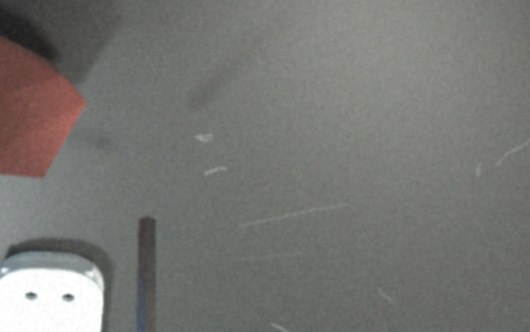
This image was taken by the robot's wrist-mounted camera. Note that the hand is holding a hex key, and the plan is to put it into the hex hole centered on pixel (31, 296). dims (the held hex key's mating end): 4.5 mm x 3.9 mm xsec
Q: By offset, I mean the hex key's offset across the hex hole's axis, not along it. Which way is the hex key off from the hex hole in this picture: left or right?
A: right

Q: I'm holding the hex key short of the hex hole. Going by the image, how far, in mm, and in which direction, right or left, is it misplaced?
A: 28.5 mm, right

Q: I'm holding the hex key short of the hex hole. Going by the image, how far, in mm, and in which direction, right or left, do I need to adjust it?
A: 28.5 mm, left

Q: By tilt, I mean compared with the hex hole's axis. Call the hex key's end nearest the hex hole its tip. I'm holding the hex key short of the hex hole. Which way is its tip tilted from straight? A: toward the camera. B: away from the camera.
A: A

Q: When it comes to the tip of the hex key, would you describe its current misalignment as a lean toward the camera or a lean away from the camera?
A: Toward

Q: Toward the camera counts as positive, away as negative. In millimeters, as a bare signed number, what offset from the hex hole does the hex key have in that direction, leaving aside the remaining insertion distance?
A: 46.5
